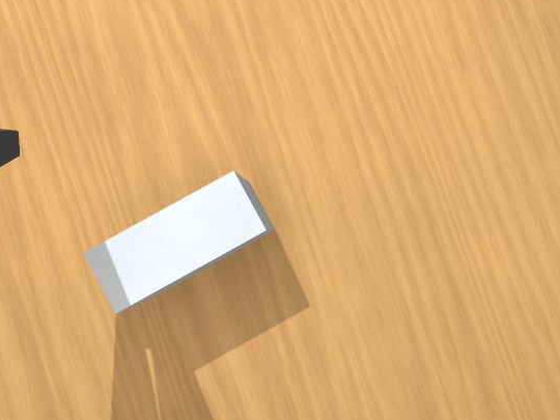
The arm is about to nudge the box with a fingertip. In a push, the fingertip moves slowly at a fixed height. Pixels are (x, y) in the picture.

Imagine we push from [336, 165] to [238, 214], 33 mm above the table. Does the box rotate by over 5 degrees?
No
